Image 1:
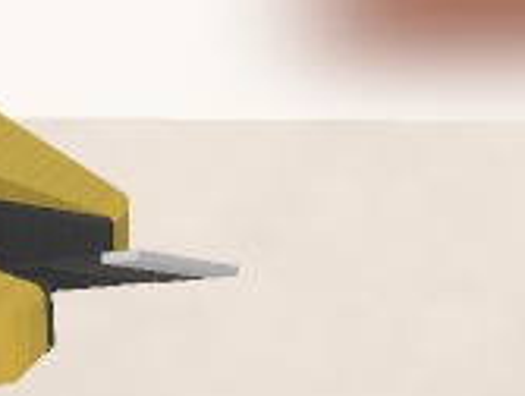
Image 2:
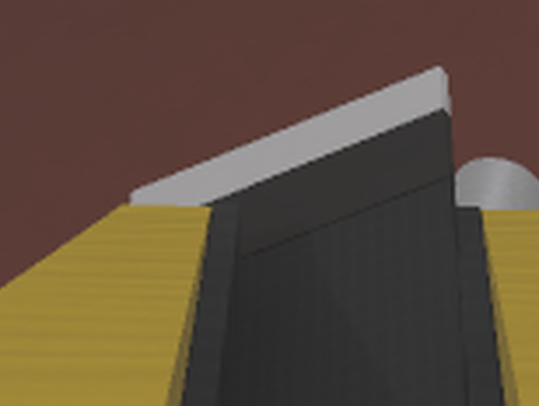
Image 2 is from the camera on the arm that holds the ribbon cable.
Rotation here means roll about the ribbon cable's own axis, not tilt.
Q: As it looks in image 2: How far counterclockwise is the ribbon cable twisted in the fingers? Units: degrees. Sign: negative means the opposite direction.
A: 29
